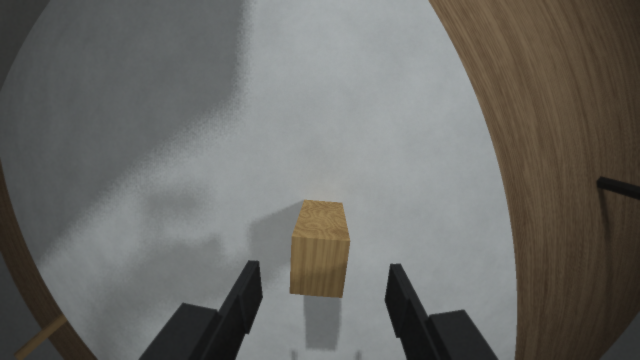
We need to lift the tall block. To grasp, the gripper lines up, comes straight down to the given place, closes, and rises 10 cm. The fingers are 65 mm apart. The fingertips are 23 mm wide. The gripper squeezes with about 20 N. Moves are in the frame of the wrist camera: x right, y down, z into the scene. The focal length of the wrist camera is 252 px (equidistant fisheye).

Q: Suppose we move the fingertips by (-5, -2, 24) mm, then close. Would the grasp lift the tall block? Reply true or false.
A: true

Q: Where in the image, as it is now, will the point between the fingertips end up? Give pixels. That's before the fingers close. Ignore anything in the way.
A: (315, 263)

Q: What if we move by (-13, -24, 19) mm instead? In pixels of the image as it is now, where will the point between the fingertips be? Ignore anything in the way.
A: (300, 230)

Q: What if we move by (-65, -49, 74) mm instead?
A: (240, 183)

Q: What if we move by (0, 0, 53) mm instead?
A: (322, 253)

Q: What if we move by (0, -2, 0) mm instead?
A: (324, 280)

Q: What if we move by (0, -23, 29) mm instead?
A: (323, 228)

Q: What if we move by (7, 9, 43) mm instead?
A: (333, 270)

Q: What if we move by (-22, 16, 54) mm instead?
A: (293, 274)
